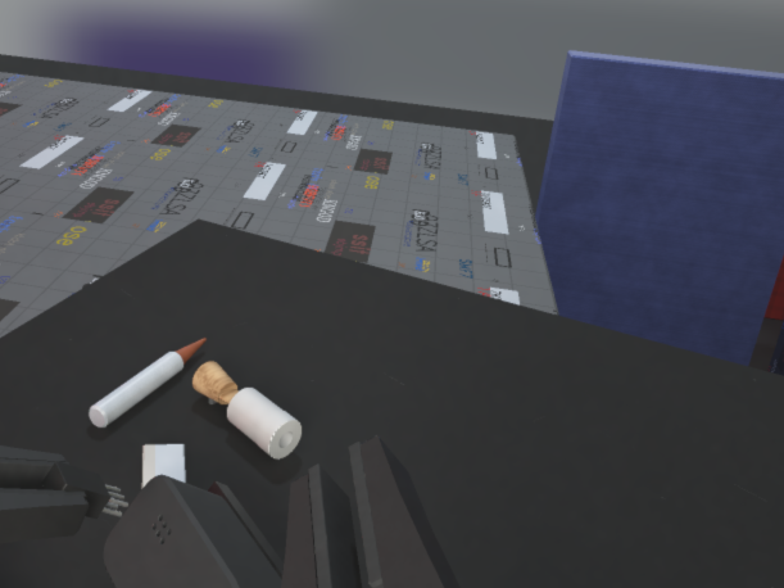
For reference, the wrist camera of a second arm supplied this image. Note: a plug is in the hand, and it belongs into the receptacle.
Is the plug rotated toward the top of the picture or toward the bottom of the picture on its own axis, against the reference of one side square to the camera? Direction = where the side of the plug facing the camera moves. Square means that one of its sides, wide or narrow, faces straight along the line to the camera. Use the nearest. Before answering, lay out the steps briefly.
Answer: Across its leading end, its midline runs from (116, 508) to (124, 496)
Square to the camera, that would run from (117, 510) to (122, 495)
So it's rolled about 28° toward the bottom of the picture
Final answer: Down
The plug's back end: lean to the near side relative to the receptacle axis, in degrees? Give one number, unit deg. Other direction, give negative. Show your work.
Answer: If it were straight, the plug would be seen about 52° from end-on
It's seen about 55° from end-on
Its back end leans 55 - 52 = 3° to the far side, so its leading end points to the near side
Final answer: -3
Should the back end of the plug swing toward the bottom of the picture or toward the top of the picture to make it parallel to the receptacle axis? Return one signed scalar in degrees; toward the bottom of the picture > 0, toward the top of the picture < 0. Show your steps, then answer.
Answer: Leading end at (120, 502)
20 mm back along its center line: (66, 487)
If it were straight, that would be at (69, 485)
The difference has a component of 2.5 px toward the bottom of the picture
At about 3.65 px/mm, that's 2.5 / 3.65 = 0.7 mm
Its back end leans asin(0.7 / 20) = 2° that way, so its leading end points toward the top of the picture
Final answer: -2
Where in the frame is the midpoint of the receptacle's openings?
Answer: (161, 529)
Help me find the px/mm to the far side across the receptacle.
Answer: 2.0
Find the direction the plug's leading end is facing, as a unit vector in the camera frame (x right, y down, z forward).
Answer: [0.67, 0.44, 0.60]
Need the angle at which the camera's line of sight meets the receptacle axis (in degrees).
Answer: 49 degrees
